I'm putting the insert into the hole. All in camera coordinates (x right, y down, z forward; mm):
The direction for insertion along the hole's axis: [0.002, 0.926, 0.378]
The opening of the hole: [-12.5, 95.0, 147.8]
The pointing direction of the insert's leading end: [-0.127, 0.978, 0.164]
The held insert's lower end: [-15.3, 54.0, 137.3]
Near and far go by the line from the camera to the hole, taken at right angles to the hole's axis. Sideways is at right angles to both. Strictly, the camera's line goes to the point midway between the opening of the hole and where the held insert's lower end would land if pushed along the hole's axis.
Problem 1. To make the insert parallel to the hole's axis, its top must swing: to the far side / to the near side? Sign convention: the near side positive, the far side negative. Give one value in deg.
12

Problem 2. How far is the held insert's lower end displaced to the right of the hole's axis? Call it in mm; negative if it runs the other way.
-1.8

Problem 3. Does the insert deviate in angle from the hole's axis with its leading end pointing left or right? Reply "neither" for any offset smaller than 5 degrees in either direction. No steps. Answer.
left

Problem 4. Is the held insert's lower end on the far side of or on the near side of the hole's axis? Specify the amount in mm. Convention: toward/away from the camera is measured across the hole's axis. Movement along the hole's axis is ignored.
far side, 6.1 mm
